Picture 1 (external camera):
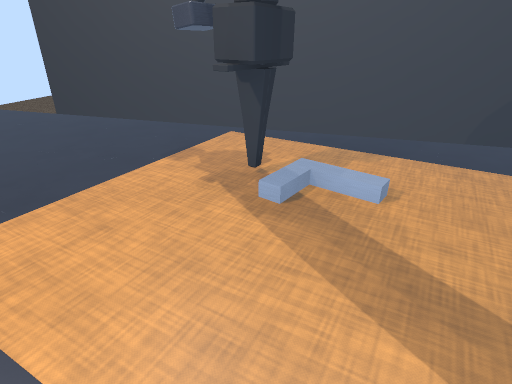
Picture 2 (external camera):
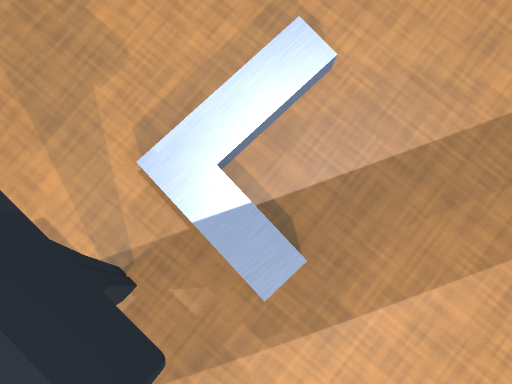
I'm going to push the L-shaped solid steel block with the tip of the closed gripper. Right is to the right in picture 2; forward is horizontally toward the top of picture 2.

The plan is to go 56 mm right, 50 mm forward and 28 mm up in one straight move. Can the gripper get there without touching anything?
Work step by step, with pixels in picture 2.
Path of the gripper's tip: (120, 283) to (233, 172)
Height above the table: 9 mm to 36 mm
Nothing is in the way.
Answer: Yes
